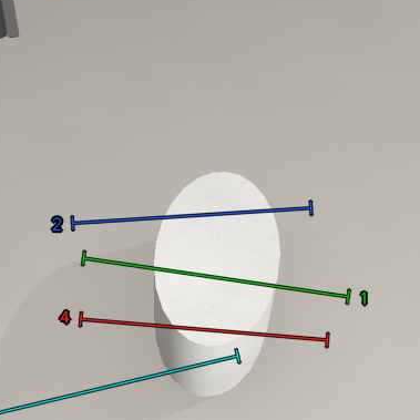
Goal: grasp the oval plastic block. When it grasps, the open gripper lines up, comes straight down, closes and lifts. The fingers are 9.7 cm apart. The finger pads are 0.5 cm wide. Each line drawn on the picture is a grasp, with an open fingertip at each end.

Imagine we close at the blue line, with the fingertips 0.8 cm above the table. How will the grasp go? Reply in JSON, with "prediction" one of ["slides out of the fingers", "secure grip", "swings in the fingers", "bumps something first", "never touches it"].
{"prediction": "slides out of the fingers"}
